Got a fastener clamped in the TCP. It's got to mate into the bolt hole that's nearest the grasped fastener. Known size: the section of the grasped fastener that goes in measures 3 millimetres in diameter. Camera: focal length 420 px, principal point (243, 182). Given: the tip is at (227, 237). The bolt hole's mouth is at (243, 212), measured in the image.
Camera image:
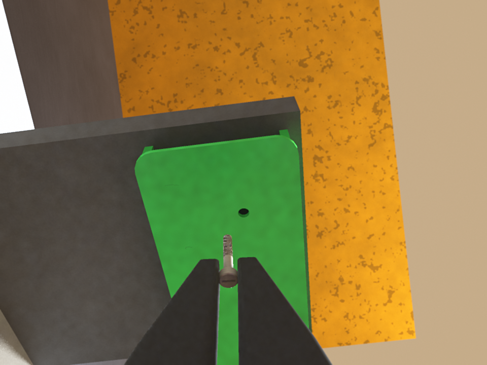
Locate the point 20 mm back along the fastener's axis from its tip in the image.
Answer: (228, 277)
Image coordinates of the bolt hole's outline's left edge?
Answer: (238, 213)
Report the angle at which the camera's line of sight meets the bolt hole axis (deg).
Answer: 35°
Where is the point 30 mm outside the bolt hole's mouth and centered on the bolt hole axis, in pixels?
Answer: (247, 269)
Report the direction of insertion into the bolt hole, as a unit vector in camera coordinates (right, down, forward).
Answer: [-0.03, -0.51, 0.86]
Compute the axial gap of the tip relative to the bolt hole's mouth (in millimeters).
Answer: 14.6 mm
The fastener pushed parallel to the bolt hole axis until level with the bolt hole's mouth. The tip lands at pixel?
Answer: (227, 212)
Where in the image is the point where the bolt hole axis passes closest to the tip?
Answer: (245, 237)
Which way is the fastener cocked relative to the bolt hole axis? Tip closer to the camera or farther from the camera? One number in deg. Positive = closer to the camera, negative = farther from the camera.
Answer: -3
